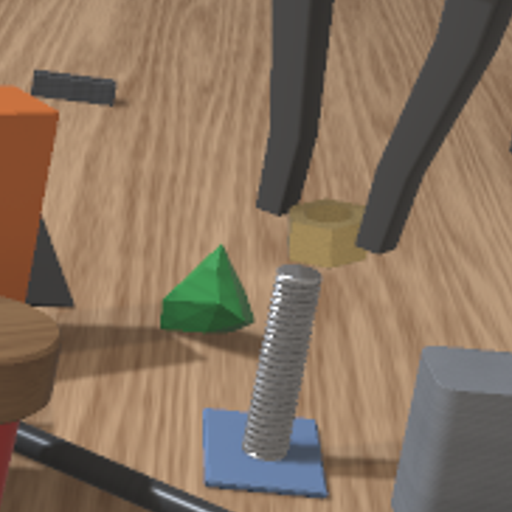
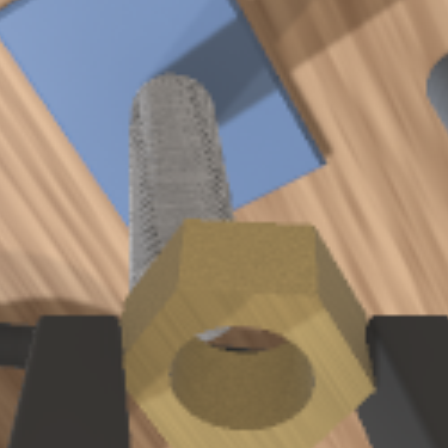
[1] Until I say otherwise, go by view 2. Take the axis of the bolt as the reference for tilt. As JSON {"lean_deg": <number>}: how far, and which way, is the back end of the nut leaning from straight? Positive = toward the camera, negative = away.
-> {"lean_deg": -5}
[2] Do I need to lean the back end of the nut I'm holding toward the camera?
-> Yes.
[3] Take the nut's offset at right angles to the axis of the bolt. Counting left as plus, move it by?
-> 5 mm
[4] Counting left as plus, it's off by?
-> -5 mm
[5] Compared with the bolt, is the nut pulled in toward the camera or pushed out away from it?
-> Pulled in
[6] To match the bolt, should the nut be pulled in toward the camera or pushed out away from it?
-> Pushed out
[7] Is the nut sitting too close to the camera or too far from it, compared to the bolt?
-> Too close
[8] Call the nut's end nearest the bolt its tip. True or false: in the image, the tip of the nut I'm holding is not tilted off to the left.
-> True
